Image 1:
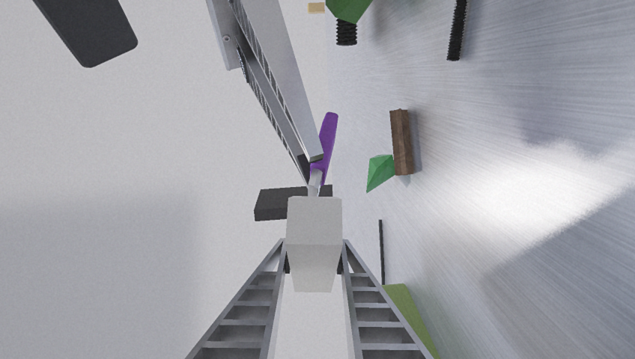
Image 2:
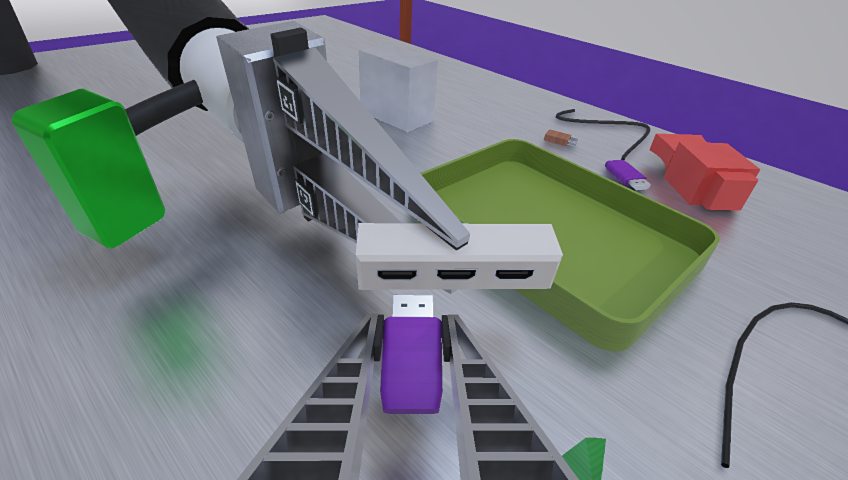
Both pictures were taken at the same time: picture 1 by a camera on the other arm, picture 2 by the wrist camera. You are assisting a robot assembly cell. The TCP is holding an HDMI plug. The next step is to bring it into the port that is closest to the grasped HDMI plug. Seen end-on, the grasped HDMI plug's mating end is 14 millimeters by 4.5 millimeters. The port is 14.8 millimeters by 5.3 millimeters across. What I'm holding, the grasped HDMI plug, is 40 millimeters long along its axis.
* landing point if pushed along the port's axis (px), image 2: (412, 274)
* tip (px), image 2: (413, 297)
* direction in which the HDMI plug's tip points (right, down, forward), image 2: [-0.01, -0.82, 0.58]
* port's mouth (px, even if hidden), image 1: (313, 211)

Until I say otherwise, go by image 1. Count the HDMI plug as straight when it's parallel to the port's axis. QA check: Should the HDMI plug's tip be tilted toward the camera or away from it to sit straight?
The tip should be tilted 2° toward the camera.

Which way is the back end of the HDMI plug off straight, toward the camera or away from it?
Toward the camera, by 2°.

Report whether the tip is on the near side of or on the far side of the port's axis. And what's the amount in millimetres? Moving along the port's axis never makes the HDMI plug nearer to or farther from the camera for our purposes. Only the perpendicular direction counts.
far side, 6 mm

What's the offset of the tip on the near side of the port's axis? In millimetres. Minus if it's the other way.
-6
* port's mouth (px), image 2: (397, 274)
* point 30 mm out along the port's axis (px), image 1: (314, 151)
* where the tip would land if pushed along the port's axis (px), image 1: (312, 217)
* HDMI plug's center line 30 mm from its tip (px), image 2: (411, 380)
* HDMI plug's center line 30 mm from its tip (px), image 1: (327, 138)
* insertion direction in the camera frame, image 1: [-0.01, 0.86, -0.51]
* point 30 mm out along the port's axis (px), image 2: (397, 342)
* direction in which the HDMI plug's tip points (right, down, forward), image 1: [-0.22, 0.85, -0.48]

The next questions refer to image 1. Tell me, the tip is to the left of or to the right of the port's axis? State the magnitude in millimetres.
0 mm

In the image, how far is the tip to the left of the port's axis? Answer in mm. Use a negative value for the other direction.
0
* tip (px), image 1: (312, 193)

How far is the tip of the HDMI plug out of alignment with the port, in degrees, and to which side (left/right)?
12 degrees, left

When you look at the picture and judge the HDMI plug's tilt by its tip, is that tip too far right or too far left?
The tip is too far left.

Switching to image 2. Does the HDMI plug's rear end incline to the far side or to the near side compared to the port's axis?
far side

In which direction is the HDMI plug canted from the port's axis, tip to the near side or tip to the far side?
near side
